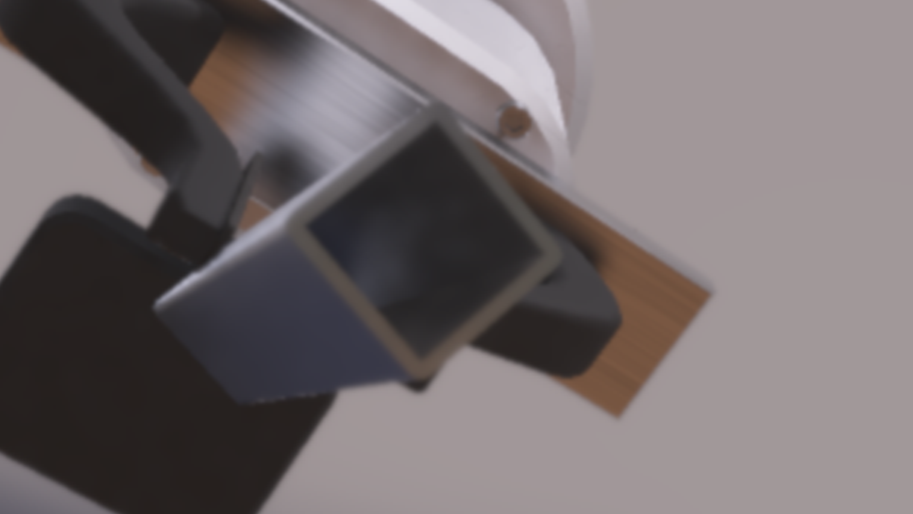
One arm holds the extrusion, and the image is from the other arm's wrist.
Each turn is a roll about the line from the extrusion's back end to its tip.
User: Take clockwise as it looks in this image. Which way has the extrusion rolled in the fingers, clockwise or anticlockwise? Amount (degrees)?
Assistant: 19° clockwise

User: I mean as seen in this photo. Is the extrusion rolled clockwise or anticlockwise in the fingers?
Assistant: Clockwise

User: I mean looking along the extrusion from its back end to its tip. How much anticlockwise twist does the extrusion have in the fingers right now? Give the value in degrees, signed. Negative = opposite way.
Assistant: 19
